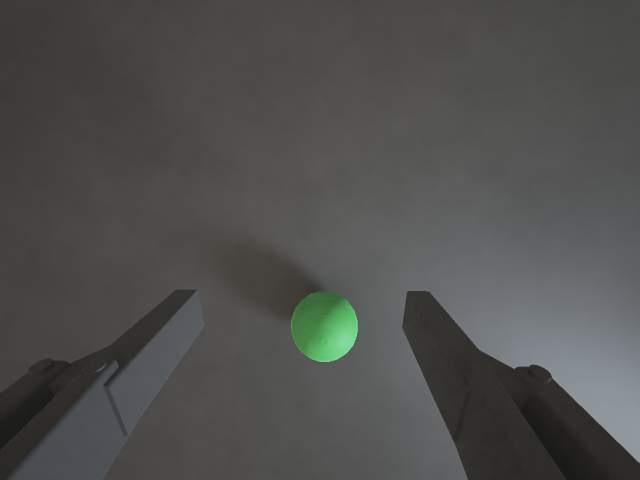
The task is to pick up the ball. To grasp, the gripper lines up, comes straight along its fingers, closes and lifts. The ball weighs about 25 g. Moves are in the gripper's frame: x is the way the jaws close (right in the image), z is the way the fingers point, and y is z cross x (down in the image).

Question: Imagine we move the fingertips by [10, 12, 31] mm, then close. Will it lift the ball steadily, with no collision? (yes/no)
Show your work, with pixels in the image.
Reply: Open fingertips: [246, 294] and [402, 295]
Their height above the table: 34 mm
Way in: clear.
The fingers overlap it by 8 mm from their tips.
They meet a corner or a slope.
That's too steep for friction to hold.
Answer: no

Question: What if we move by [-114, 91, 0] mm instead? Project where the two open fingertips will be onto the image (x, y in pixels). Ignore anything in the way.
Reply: [38, 436] and [192, 438]

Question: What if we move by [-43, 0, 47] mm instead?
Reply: [170, 263] and [314, 264]
